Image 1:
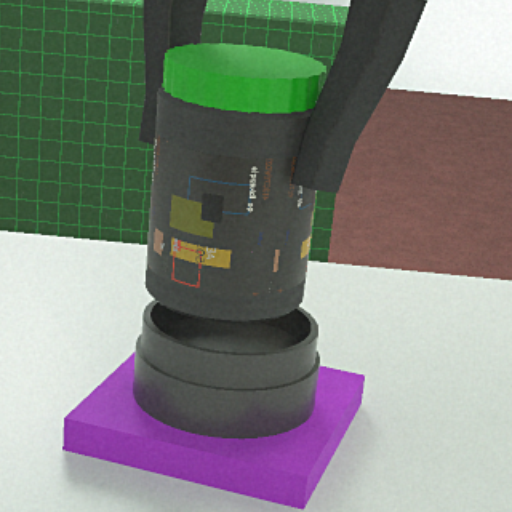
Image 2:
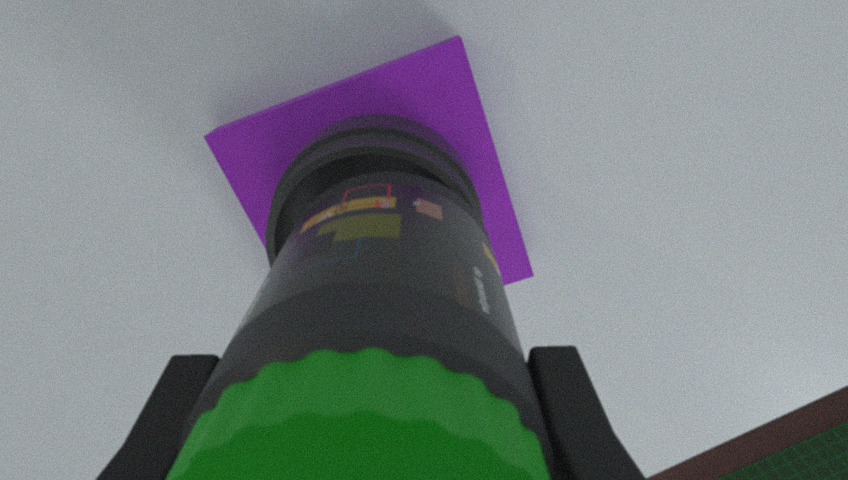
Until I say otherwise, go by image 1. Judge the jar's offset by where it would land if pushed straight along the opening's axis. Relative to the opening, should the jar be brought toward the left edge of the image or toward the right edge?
It should be brought toward the right edge.
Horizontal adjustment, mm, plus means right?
3.7 mm
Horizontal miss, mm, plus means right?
-3.7 mm
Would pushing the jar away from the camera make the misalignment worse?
Yes
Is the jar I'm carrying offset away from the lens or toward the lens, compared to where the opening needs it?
It's offset away from the lens.
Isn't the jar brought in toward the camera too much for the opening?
No
